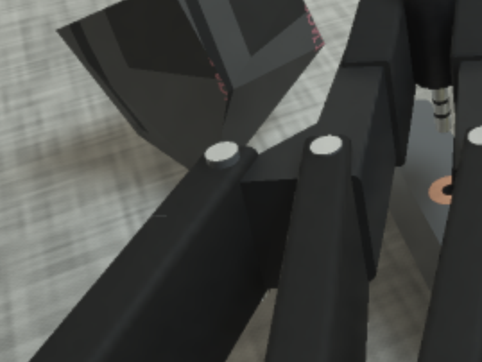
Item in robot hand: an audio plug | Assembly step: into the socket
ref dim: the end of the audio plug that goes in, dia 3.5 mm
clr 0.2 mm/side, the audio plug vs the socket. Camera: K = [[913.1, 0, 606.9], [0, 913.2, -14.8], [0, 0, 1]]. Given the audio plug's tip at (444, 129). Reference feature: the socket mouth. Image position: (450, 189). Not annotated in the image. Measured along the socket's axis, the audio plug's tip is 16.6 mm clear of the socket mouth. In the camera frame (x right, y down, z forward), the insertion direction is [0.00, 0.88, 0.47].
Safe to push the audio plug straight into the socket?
Yes. It's lined up and straight, so push it straight in.
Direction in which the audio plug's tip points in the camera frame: [0.00, 0.88, 0.48]
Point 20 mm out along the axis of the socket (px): (442, 117)
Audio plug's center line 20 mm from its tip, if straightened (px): (435, 50)
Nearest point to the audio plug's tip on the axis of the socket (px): (444, 129)
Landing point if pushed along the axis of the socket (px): (450, 189)
